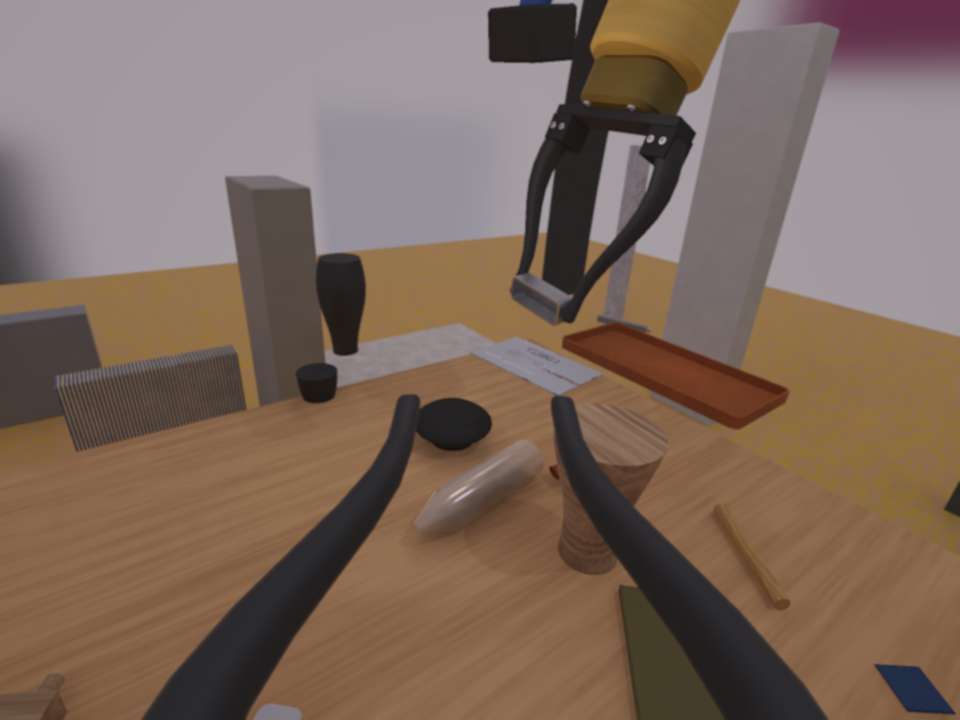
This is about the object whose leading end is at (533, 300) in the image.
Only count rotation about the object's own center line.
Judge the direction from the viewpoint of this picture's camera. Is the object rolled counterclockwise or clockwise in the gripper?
clockwise
